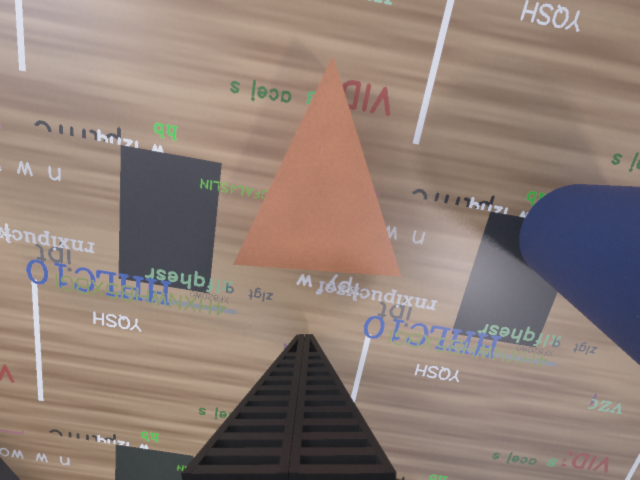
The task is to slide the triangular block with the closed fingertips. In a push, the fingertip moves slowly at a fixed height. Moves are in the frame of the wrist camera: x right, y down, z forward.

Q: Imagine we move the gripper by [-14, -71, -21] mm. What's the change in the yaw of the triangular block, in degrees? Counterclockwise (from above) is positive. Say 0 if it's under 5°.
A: -31

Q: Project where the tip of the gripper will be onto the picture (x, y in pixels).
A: [269, 188]

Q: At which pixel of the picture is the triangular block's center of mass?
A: [322, 198]
